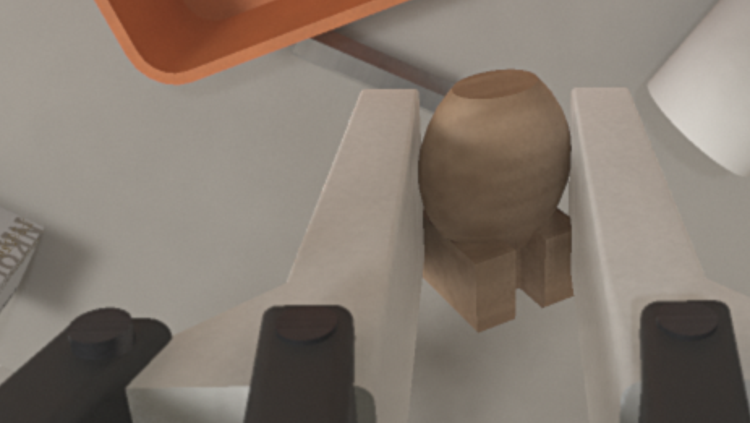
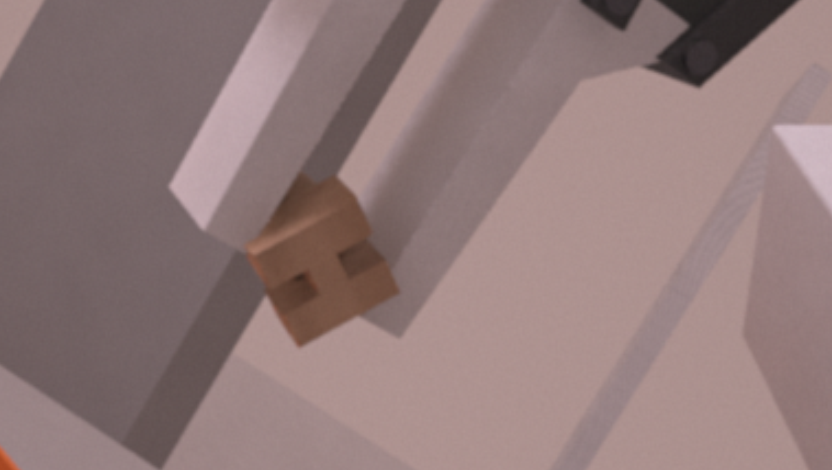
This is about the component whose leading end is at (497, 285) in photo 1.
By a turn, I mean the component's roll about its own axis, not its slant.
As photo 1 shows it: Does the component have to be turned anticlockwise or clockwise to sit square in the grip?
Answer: Clockwise

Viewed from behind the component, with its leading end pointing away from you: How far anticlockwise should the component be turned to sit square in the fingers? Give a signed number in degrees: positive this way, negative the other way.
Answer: -32

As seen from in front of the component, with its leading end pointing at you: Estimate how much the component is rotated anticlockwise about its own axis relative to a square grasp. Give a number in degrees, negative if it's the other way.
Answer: -32

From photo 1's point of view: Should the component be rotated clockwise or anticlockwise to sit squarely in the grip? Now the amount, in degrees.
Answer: Clockwise, 32 degrees
